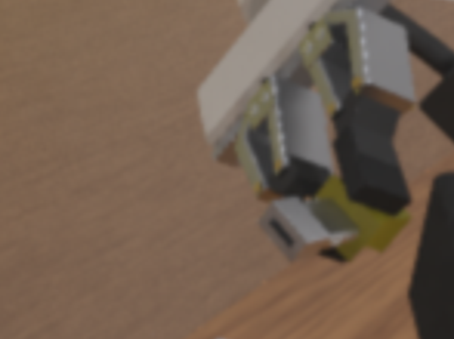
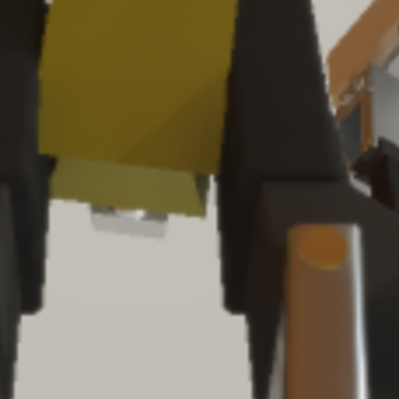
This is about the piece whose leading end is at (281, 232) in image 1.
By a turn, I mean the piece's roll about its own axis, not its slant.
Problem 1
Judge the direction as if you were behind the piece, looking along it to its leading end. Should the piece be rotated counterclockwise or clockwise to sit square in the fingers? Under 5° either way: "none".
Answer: Counterclockwise
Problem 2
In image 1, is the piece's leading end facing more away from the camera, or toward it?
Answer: Toward
